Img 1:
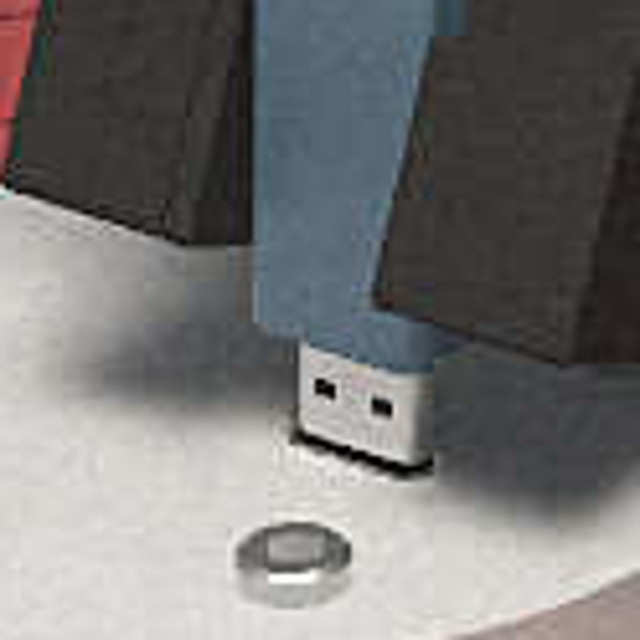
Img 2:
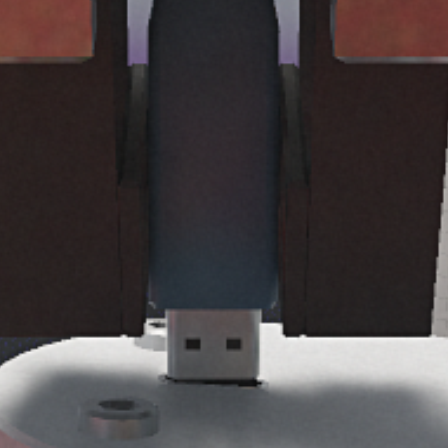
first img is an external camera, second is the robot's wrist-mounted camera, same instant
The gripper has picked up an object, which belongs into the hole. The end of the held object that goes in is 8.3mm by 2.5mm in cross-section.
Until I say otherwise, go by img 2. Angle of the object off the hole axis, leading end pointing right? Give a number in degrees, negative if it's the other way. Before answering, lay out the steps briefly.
Leading end at (213, 377)
30 mm back along its center line: (213, 39)
If it were straight, that would be at (230, 39)
The difference has a component of 16.5 px left
At about 11.57 px/mm, that's 16.5 / 11.57 = 1.4 mm
Its back end leans asin(1.4 / 30) = 3° that way, so its leading end points right
Answer: 3
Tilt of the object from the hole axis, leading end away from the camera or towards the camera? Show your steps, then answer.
If it were straight, the object would be seen about 76° from end-on
It's seen about 75° from end-on
Its back end leans 76 - 75 = 1° towards the camera, so its leading end points away from the camera
Answer: away
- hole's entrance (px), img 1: (364, 448)
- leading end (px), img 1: (365, 442)
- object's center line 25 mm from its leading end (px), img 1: (373, 32)
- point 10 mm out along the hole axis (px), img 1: (356, 288)
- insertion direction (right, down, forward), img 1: [-0.02, 0.85, 0.53]
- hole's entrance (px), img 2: (213, 380)
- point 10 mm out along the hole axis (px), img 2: (218, 270)
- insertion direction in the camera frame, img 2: [-0.05, 0.99, 0.13]
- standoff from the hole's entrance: 0.3 mm
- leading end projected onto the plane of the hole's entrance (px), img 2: (213, 381)
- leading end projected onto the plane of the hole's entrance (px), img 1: (365, 447)
